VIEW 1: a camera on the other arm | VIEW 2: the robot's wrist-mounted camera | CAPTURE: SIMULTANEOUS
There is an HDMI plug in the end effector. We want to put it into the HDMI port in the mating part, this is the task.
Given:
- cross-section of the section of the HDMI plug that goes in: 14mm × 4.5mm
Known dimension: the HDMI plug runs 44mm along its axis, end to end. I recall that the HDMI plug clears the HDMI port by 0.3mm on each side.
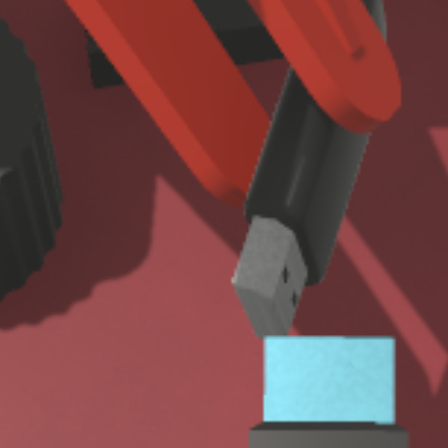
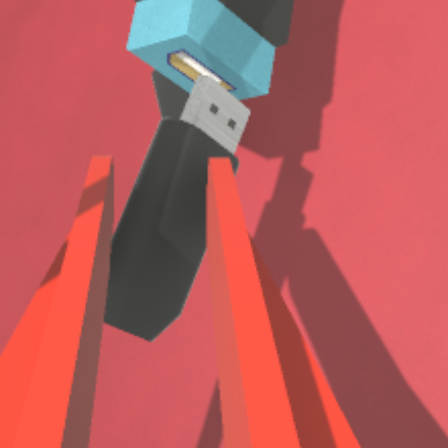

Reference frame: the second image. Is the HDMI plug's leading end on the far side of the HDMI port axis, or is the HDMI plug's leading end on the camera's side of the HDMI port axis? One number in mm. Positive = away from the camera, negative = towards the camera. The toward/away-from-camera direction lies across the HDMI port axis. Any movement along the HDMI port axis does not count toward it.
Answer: -6.9

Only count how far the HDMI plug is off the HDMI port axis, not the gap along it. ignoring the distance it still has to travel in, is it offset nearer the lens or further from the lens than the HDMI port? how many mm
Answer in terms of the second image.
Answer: nearer the lens, 6.9 mm

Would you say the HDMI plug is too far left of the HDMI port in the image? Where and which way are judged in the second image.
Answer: No

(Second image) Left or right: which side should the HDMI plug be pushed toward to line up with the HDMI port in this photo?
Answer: left

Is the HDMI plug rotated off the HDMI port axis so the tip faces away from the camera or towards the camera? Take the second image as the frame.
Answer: Towards

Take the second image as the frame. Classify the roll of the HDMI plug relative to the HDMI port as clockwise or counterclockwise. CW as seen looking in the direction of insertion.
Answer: Clockwise
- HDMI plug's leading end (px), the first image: (261, 316)
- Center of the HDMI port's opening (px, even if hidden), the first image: (329, 373)
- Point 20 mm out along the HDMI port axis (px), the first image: (331, 216)
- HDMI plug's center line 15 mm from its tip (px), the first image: (298, 203)
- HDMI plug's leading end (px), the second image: (221, 91)
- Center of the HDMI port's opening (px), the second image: (198, 73)
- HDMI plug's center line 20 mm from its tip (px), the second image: (178, 199)
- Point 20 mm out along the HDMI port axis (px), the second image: (179, 174)
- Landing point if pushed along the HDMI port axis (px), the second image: (227, 59)
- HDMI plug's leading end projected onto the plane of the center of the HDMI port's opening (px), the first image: (260, 367)

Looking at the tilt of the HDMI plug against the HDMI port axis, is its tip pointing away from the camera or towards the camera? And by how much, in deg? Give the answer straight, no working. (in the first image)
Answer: 0 degrees
